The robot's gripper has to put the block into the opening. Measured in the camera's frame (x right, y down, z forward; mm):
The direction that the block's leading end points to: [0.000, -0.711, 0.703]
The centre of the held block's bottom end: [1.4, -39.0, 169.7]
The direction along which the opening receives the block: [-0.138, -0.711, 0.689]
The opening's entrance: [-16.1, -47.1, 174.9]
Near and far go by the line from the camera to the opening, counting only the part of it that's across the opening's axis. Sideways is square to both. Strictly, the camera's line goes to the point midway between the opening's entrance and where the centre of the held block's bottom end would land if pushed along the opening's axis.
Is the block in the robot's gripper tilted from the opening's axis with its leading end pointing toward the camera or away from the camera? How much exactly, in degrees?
away, 2°
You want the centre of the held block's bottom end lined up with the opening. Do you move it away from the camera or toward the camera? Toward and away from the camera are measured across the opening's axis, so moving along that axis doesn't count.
toward
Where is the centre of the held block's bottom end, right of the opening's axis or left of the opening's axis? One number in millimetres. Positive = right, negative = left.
15.6
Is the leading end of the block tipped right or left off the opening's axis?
right
